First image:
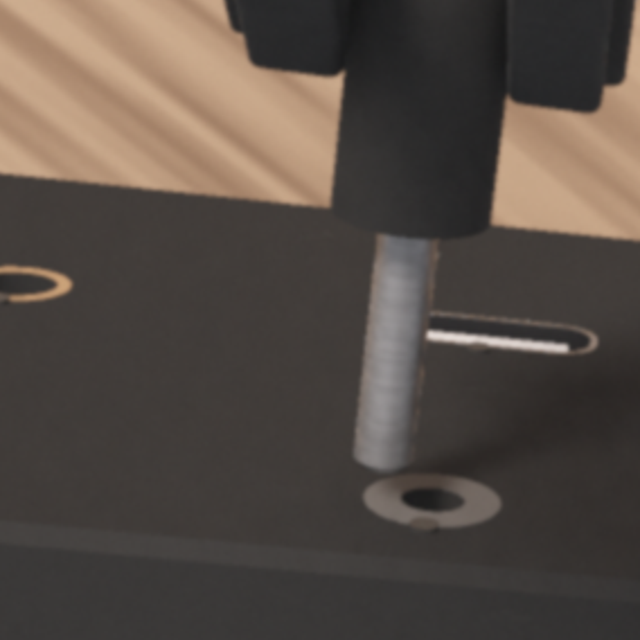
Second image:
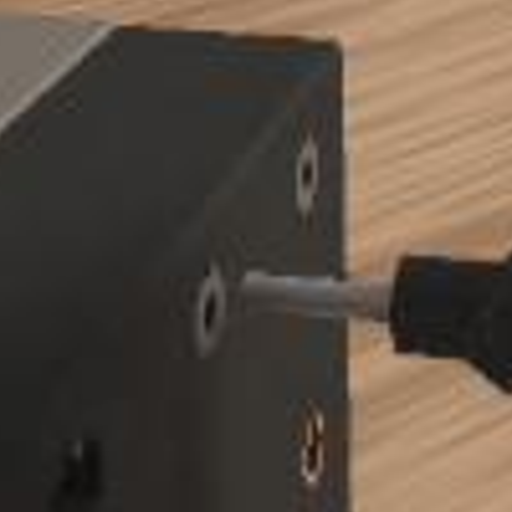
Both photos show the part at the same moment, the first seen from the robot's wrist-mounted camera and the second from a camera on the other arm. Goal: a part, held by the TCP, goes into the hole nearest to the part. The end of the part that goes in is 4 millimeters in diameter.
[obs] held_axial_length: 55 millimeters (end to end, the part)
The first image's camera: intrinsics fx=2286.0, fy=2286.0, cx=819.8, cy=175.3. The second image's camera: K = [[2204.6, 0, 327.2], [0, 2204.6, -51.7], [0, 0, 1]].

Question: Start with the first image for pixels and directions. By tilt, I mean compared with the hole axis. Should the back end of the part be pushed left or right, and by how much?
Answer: Left, 2°
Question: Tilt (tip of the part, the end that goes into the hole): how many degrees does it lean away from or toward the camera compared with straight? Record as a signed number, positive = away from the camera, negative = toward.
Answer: 2°
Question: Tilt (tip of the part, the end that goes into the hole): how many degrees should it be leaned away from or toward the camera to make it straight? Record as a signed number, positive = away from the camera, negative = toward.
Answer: -2°
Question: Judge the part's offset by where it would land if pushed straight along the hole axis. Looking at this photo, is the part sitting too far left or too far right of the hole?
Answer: It's sitting too far left.
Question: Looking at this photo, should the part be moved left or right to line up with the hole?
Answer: It should be moved right.
